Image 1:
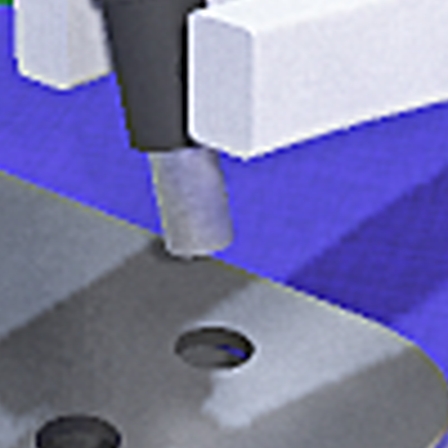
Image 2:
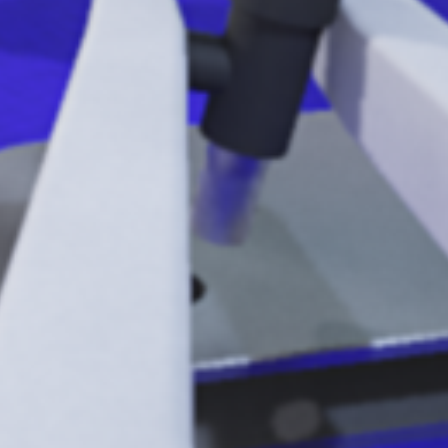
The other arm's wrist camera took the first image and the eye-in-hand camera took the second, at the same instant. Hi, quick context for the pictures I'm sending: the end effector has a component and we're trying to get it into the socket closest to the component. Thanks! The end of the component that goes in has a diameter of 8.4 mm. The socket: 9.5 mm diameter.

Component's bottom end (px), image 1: (201, 244)
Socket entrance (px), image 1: (214, 348)
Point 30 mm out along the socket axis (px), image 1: (220, 121)
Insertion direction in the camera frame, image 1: [0.02, 0.89, 0.46]
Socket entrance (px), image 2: (172, 288)
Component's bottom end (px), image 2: (216, 231)
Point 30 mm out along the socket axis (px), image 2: (168, 91)
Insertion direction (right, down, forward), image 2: [0.06, 0.94, 0.34]
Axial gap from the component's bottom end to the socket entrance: 10.6 mm
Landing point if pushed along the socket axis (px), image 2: (217, 299)
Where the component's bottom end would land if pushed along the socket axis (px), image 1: (199, 319)

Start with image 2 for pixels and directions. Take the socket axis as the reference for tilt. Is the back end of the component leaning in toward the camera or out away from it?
away

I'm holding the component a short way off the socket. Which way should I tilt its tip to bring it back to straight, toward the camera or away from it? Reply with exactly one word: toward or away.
away

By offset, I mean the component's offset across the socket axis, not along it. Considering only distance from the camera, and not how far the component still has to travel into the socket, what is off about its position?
It is too close to the camera

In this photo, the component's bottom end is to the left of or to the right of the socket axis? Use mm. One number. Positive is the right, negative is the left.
6.2

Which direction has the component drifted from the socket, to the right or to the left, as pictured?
It has drifted to the right.

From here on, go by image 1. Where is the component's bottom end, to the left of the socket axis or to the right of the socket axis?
Left

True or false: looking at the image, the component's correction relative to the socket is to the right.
True
